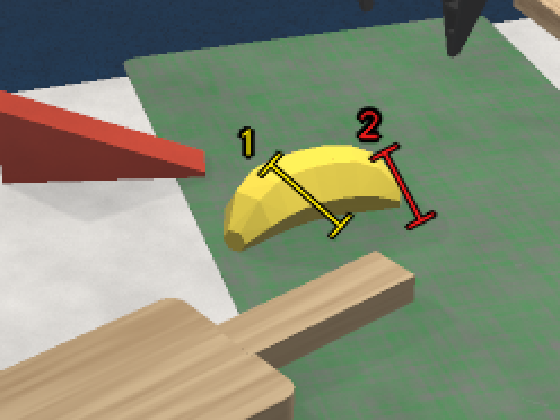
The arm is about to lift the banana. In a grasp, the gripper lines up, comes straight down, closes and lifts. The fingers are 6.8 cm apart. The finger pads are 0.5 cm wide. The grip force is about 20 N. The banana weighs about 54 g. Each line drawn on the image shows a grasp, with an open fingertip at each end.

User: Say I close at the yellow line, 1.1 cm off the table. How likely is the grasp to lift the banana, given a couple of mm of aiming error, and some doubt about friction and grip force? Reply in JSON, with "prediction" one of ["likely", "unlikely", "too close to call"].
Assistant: {"prediction": "likely"}
